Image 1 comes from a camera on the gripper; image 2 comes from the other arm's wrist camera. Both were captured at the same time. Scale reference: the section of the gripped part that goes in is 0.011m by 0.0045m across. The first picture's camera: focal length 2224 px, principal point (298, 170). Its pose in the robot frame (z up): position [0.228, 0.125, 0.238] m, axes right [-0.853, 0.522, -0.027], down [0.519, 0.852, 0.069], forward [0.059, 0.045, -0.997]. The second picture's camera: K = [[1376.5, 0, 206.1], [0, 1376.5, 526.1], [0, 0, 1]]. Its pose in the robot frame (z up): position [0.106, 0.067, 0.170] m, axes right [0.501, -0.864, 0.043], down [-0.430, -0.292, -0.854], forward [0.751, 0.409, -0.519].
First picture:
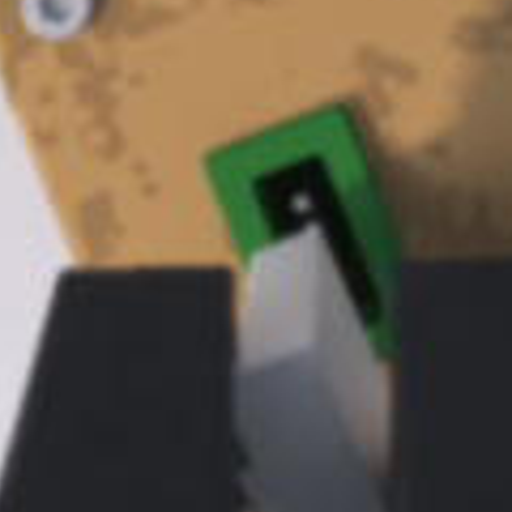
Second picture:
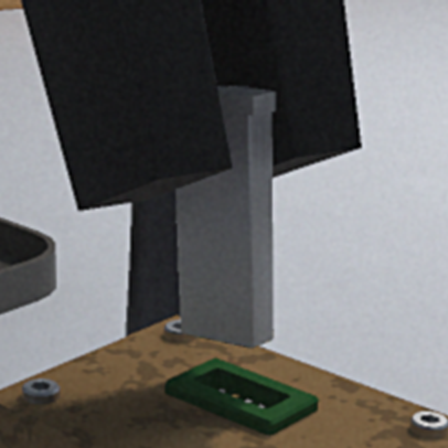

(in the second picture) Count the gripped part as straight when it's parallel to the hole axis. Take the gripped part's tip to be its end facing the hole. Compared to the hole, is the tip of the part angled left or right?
Right.

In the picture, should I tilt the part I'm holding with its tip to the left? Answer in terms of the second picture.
Yes

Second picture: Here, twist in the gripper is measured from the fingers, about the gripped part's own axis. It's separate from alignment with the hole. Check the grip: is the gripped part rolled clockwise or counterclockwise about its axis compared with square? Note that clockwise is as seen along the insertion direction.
counterclockwise

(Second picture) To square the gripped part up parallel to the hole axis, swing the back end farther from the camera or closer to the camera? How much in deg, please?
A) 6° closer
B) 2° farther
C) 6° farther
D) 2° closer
A

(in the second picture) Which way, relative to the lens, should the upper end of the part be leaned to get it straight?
Toward the lens

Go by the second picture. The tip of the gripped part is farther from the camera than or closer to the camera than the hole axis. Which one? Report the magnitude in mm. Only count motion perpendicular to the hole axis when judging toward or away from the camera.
farther, 3.3 mm

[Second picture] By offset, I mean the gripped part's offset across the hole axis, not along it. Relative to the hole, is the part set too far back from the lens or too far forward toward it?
Too far back from the lens, 3.3 mm.
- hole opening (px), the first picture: (318, 249)
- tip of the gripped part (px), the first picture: (319, 321)
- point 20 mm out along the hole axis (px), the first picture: (312, 288)
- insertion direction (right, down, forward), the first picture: [0.03, -0.07, 1.00]
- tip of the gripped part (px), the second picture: (227, 337)
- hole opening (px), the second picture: (241, 387)
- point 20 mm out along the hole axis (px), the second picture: (251, 225)
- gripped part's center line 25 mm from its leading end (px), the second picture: (222, 121)
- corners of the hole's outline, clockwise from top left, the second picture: (191, 379), (217, 366), (293, 396), (267, 409)
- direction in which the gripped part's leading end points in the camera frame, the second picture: [0.03, 0.91, 0.42]
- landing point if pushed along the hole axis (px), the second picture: (224, 375)
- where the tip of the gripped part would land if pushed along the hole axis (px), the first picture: (320, 310)

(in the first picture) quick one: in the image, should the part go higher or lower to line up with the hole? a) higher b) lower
a
